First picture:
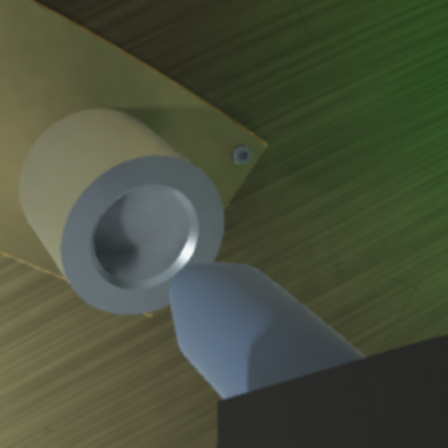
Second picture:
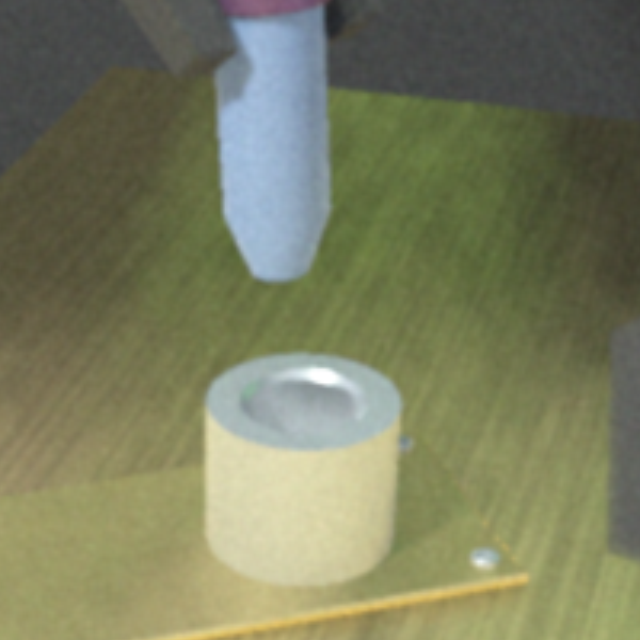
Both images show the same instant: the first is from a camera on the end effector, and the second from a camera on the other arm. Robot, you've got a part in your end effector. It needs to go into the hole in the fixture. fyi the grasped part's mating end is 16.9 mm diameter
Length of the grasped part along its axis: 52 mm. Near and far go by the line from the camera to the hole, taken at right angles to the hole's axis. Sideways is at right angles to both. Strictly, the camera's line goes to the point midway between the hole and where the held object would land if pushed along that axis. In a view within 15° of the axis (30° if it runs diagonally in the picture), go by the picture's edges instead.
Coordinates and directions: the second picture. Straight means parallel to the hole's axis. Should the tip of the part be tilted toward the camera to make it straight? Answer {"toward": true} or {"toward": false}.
{"toward": false}

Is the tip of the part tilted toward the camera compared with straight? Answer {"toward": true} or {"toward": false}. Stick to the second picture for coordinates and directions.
{"toward": true}

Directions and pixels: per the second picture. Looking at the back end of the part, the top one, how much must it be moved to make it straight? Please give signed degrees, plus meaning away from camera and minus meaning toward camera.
-5°

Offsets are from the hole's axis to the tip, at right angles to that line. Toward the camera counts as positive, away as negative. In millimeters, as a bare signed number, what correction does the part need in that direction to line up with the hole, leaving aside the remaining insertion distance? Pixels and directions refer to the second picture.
1

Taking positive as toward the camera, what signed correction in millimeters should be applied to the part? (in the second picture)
+1 mm

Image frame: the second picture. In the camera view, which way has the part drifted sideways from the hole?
To the left

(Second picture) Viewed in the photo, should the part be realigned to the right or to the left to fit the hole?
Right

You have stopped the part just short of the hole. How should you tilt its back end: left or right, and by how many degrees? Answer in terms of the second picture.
Right, 4°

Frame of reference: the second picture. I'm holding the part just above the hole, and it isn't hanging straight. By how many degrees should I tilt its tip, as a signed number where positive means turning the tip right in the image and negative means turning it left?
-4°
